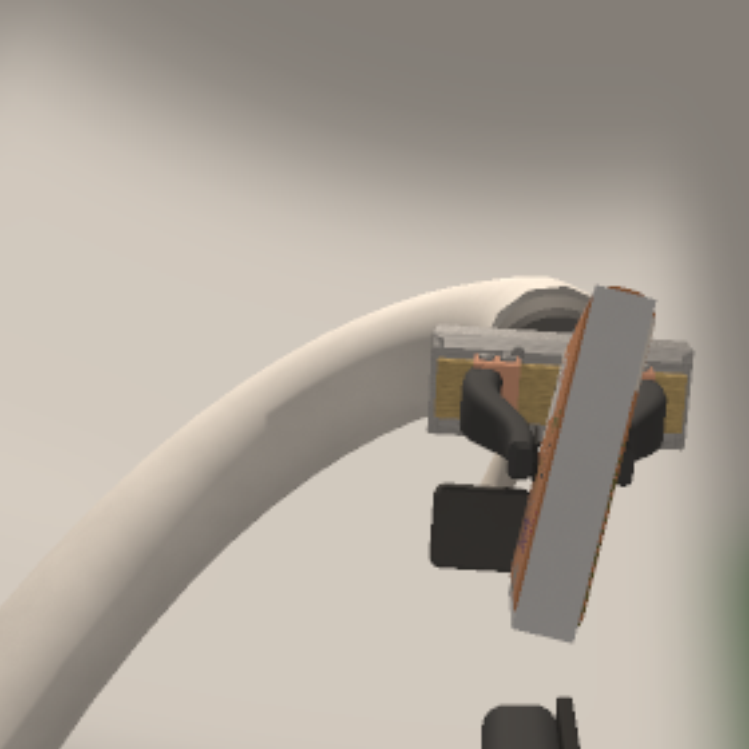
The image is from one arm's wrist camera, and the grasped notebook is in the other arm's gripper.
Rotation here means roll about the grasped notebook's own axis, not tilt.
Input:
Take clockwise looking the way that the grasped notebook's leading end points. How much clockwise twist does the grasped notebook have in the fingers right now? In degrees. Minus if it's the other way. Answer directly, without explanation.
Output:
-10

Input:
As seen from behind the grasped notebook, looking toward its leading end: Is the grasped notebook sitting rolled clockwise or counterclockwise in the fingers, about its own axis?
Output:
Counterclockwise

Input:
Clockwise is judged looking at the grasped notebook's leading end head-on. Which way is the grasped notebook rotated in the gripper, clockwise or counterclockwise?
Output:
Clockwise
